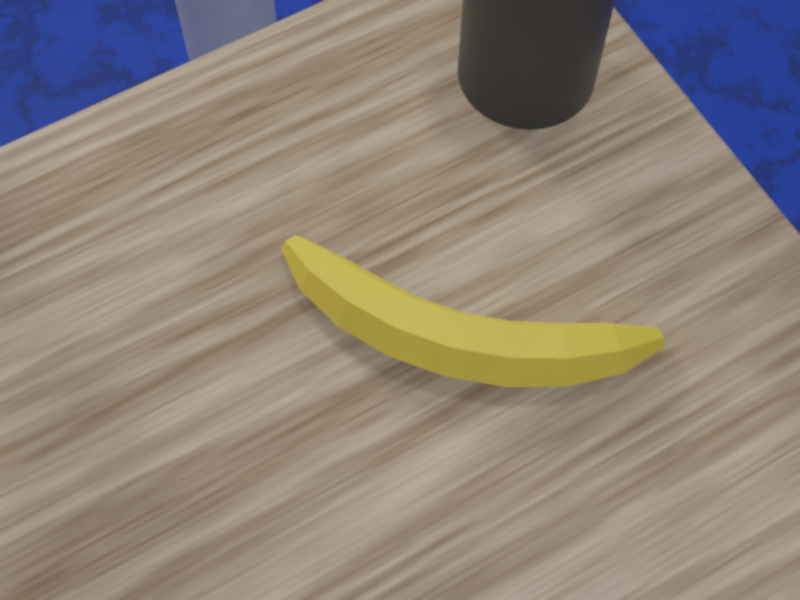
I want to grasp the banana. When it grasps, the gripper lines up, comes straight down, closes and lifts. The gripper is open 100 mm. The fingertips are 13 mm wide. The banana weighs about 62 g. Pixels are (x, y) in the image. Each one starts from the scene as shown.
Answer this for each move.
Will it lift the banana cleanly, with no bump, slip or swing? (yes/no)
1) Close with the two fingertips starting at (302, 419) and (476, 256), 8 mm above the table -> yes
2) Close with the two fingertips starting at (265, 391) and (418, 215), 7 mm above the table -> yes
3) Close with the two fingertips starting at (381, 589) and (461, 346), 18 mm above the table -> no
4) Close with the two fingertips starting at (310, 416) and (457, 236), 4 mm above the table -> yes
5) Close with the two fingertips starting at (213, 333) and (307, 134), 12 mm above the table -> no
